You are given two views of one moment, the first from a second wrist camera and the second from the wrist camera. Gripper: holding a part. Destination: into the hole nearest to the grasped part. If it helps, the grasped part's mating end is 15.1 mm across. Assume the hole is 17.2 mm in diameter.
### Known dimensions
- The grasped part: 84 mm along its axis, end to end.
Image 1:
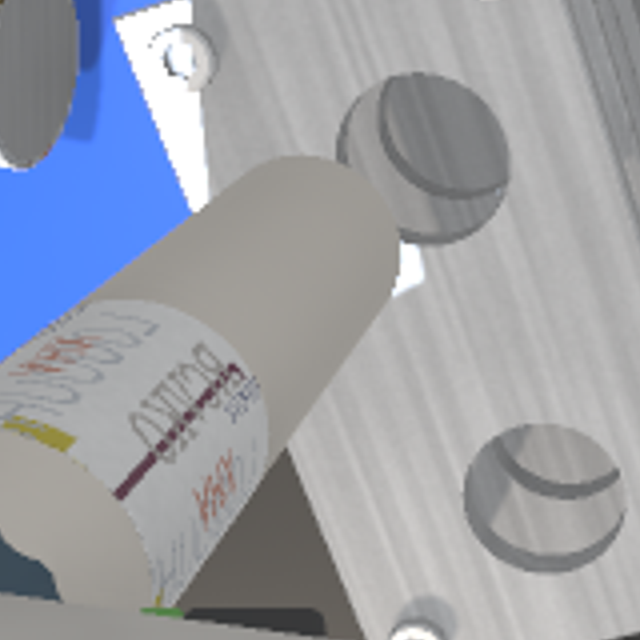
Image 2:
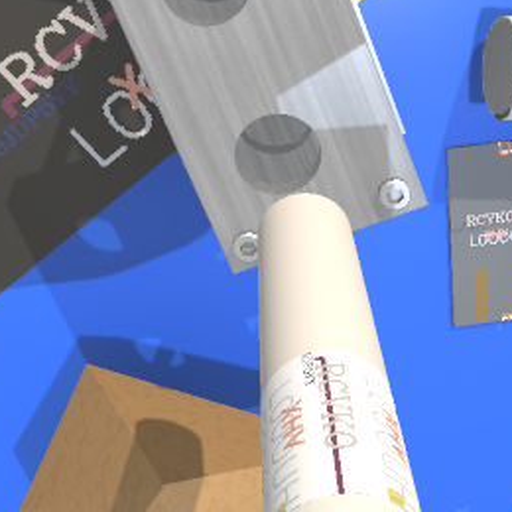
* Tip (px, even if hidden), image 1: [311, 245]
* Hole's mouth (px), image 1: [422, 161]
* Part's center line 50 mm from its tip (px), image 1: [86, 480]
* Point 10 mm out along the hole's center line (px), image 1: [404, 183]
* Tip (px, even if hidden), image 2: [304, 233]
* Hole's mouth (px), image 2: [277, 154]
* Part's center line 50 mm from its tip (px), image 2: [334, 464]
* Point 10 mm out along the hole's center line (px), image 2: [279, 175]
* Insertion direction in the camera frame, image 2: [0.00, -0.27, 0.96]
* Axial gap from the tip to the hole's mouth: 32.7 mm
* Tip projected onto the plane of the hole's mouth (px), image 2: [294, 153]
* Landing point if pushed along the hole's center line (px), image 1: [389, 160]
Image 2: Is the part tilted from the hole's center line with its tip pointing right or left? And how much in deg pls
0°
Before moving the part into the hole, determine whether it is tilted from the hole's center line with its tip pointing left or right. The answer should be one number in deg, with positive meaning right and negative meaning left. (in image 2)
0
